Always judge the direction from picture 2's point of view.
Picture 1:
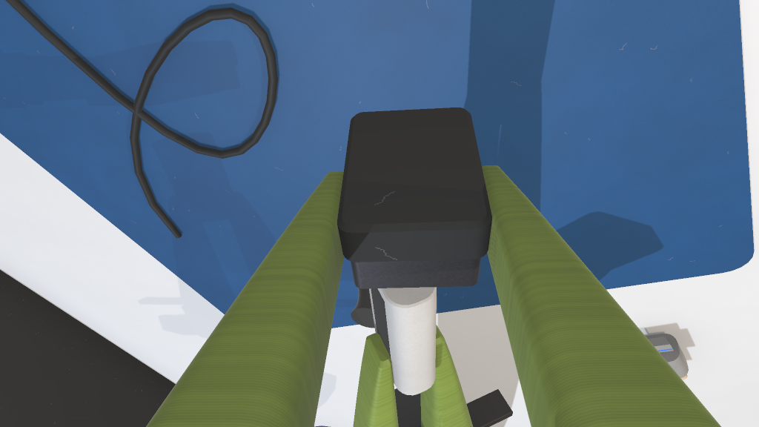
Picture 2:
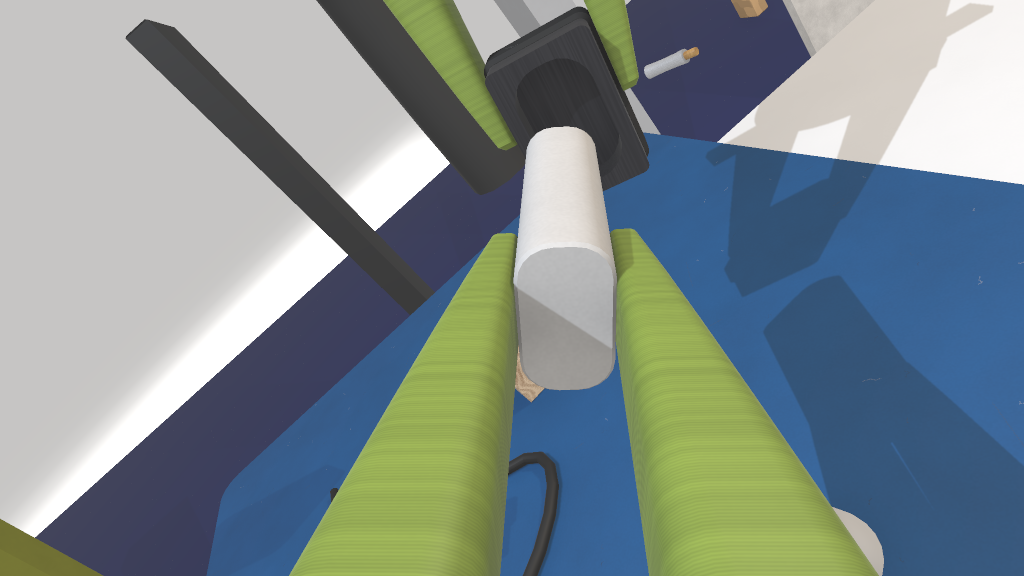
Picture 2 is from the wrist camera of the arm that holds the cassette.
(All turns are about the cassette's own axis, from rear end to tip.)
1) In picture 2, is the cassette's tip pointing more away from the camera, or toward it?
Away
